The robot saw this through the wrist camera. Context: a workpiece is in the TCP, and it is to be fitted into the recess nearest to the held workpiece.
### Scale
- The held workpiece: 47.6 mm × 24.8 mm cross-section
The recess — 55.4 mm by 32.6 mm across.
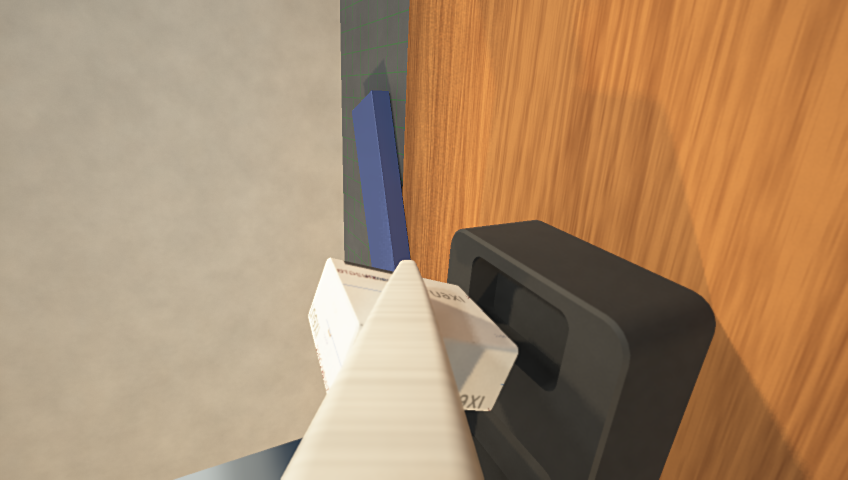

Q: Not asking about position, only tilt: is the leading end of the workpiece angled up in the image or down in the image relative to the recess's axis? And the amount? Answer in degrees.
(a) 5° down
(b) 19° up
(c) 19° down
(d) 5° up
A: c

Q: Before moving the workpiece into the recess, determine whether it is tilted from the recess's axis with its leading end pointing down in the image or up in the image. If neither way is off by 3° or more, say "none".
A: down

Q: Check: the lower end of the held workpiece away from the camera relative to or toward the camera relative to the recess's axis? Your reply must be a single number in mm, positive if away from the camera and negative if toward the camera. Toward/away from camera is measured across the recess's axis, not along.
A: 3.6

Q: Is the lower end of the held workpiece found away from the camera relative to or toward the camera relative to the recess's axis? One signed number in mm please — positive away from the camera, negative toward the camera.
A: 3.6

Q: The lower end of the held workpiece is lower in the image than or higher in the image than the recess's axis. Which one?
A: lower

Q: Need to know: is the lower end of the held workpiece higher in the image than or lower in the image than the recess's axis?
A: lower

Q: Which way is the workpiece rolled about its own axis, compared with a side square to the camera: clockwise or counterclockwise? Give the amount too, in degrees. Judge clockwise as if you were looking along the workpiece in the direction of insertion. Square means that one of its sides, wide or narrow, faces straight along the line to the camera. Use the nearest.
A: clockwise, 28°

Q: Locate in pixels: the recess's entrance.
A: [509, 318]

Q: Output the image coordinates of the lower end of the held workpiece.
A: [472, 341]

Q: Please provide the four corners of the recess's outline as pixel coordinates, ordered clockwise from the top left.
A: [473, 252], [572, 317], [553, 398], [465, 318]

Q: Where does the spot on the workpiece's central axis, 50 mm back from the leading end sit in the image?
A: [344, 322]

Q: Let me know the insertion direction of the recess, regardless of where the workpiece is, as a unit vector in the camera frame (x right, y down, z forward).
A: [0.88, -0.11, 0.46]

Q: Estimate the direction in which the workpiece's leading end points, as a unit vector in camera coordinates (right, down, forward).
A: [0.86, 0.23, 0.45]

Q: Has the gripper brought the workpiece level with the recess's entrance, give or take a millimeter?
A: no

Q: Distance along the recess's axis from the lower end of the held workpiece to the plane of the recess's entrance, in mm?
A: 16.8 mm

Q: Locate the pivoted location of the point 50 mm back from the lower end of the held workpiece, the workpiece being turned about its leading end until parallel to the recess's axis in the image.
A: [341, 377]

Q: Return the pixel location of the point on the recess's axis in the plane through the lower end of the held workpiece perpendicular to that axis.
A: [473, 327]

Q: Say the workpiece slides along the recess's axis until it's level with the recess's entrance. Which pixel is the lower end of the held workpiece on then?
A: [507, 331]
